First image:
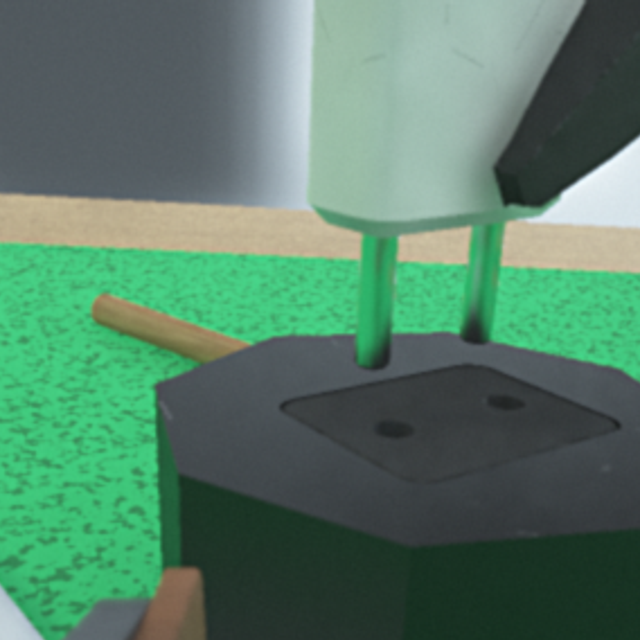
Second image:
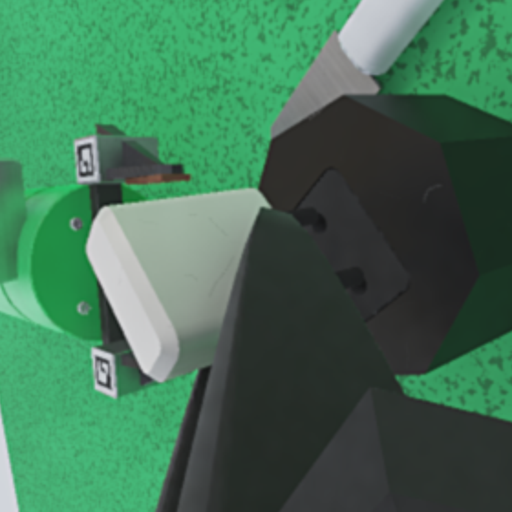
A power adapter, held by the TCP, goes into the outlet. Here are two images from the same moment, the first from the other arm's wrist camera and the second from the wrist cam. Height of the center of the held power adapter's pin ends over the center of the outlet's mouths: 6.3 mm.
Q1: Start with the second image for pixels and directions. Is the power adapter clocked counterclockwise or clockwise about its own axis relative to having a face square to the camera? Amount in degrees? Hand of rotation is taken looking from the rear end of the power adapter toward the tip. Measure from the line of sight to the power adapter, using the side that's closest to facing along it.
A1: counterclockwise, 31°
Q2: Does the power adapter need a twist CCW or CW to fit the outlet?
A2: It needs a 5° twist CW.
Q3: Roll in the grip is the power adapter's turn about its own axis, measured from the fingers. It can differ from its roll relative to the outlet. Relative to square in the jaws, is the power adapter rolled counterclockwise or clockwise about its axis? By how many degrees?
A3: clockwise, 10°
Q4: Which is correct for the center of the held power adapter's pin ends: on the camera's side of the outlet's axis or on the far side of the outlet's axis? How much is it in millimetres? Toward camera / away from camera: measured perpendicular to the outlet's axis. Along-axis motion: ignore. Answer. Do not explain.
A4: camera's side, 6 mm
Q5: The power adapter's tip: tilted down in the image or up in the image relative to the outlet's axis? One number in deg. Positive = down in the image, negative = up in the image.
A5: 0
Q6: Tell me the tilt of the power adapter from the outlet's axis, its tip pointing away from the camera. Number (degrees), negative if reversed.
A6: 0
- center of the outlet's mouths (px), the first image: (450, 415)
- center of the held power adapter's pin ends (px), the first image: (425, 352)
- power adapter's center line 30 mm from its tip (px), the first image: (449, 98)
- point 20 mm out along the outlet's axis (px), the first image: (468, 255)
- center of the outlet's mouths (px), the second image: (337, 253)
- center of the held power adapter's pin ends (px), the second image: (335, 244)
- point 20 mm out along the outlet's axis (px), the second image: (279, 267)
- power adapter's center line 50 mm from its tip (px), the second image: (152, 286)
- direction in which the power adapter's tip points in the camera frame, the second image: [0.81, -0.17, 0.57]
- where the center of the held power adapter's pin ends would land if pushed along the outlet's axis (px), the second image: (352, 240)
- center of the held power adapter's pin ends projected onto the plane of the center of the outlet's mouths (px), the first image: (421, 399)
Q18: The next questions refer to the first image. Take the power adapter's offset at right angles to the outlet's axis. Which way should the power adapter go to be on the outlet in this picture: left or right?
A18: right
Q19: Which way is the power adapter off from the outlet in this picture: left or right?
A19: left
